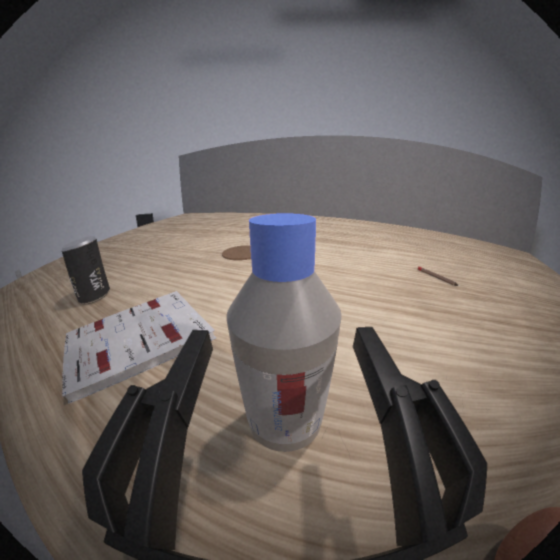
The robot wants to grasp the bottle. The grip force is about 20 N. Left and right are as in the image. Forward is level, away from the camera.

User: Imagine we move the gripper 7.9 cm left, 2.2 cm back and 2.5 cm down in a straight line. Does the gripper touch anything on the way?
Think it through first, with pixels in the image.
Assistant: Path of the gripper's tip: (282, 341) to (141, 392)
Height above the table: 9.2 cm to 6.7 cm
After 1.0 cm, a finger hits the bottle at (338, 337).
Answer: Yes.
